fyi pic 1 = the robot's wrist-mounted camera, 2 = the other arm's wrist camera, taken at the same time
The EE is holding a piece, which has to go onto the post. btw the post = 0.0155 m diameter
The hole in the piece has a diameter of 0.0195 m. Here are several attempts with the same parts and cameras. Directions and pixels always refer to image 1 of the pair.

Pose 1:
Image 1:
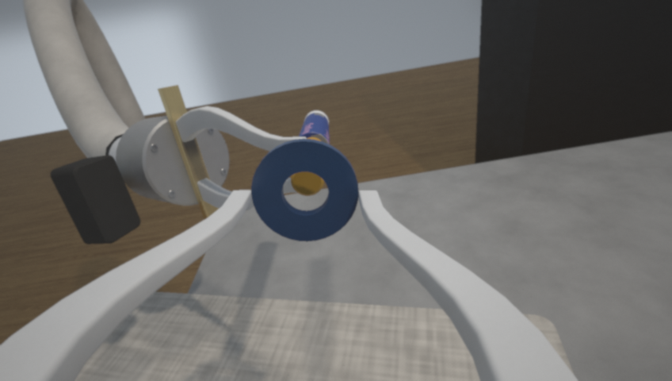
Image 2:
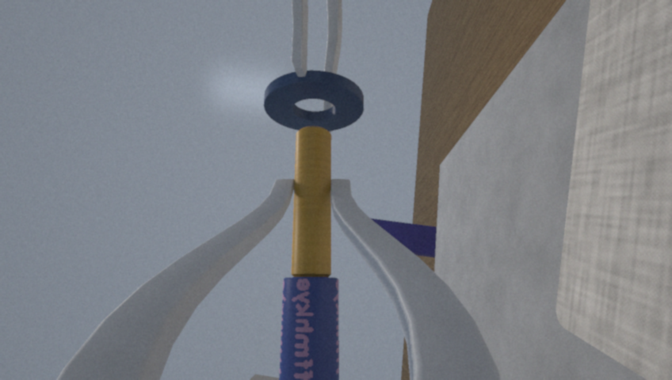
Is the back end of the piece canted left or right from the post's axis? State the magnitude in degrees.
0°
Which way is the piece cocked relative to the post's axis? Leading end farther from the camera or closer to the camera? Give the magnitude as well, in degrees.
0°
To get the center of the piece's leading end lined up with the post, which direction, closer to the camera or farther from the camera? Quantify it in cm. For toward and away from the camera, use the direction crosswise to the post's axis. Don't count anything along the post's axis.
0.00 cm

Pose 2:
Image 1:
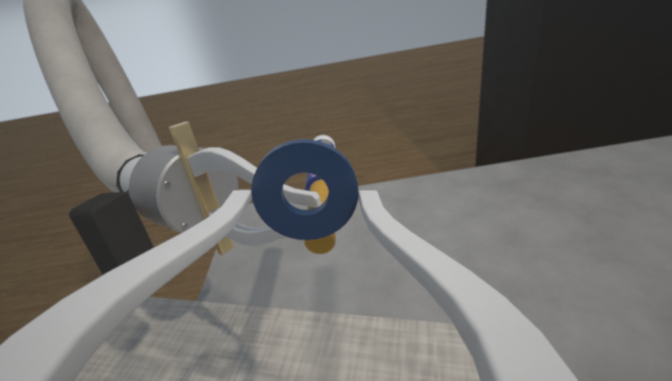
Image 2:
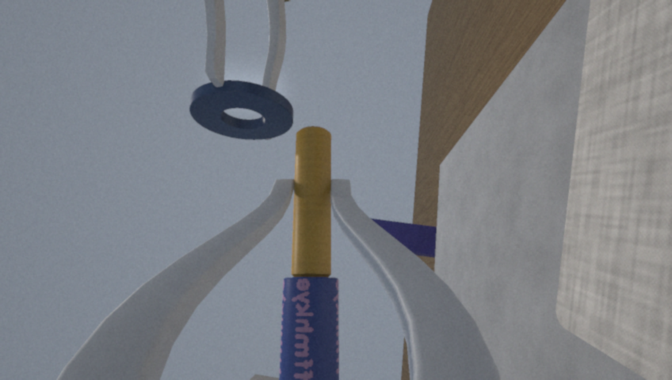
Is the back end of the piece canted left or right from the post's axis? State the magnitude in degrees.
0°
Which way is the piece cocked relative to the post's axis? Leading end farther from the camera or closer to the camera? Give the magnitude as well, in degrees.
0°
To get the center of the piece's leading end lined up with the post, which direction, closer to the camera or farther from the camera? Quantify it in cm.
farther, 3.06 cm

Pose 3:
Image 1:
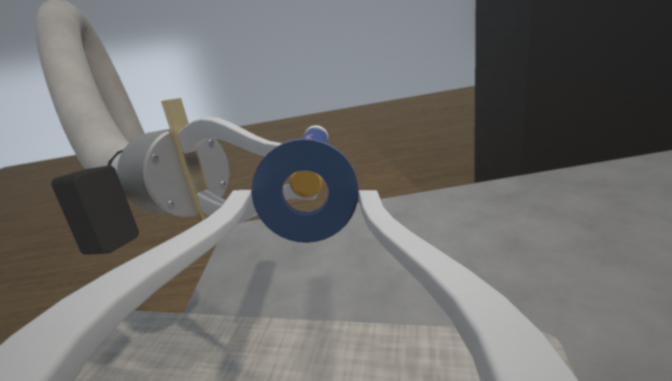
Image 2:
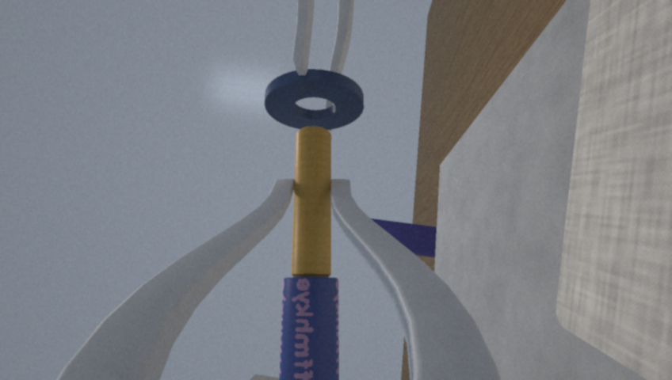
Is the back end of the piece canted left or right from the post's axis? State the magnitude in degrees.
0°
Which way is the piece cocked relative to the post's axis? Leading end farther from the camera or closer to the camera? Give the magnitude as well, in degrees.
0°
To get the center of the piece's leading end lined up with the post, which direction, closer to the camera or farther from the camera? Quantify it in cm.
farther, 0.02 cm

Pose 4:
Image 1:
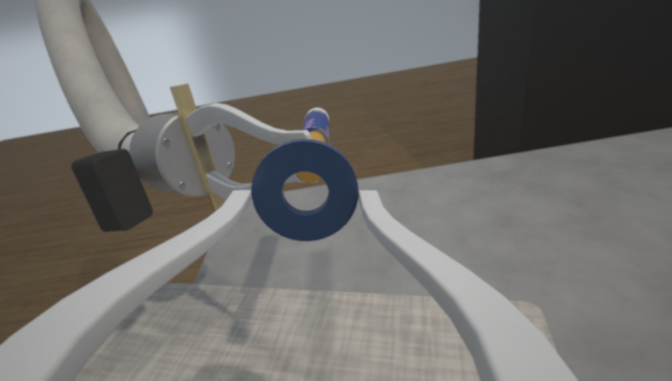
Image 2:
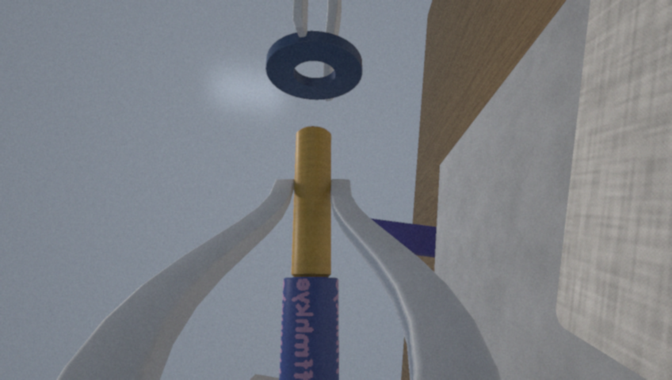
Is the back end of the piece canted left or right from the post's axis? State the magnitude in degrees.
0°
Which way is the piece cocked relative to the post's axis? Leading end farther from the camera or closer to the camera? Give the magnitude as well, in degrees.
0°
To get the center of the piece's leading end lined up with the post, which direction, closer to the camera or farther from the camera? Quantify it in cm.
farther, 0.02 cm
